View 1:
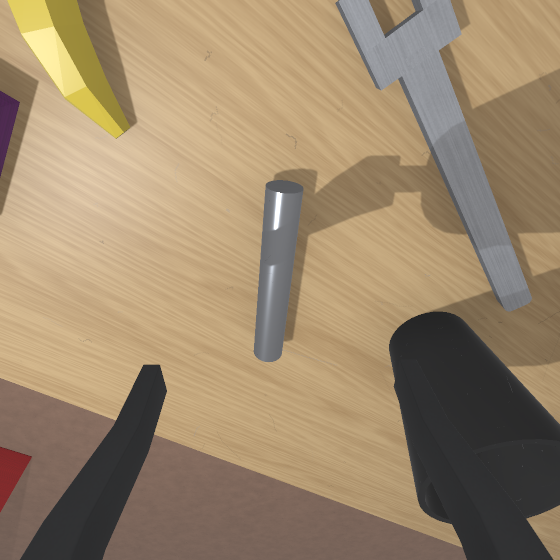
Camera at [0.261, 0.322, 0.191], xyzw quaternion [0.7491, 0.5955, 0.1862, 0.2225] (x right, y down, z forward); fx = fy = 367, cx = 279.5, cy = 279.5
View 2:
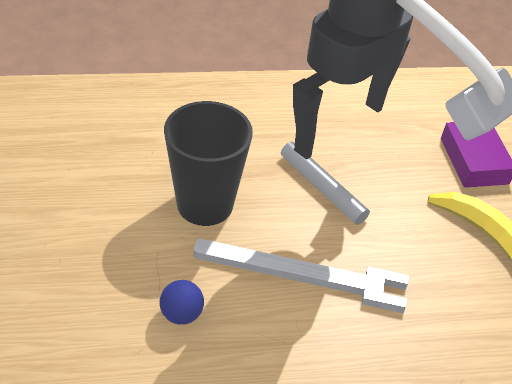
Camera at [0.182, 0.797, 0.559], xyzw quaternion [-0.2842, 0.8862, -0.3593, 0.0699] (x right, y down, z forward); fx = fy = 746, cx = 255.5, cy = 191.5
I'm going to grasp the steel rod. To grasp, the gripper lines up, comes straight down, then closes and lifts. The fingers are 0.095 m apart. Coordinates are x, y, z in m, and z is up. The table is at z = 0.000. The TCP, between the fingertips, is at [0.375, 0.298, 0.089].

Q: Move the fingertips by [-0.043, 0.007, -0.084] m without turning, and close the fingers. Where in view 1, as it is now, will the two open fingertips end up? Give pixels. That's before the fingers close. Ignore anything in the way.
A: [183, 200] and [361, 197]

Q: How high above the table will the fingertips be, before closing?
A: 0.004 m

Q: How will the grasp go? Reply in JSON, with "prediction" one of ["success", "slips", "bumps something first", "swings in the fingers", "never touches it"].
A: {"prediction": "success"}

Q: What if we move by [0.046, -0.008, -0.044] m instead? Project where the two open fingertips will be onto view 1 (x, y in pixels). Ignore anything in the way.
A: [201, 374] and [365, 371]

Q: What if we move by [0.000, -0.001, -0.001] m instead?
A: [160, 377] and [392, 373]

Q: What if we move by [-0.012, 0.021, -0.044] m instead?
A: [216, 283] and [412, 279]

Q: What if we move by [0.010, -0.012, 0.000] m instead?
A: [146, 399] and [369, 394]

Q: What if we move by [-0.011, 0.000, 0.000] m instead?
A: [152, 360] and [394, 355]

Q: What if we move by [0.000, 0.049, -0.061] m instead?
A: [279, 274] and [458, 271]

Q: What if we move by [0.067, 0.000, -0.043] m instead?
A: [225, 395] and [382, 392]

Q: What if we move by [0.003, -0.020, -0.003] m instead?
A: [123, 384] and [346, 379]
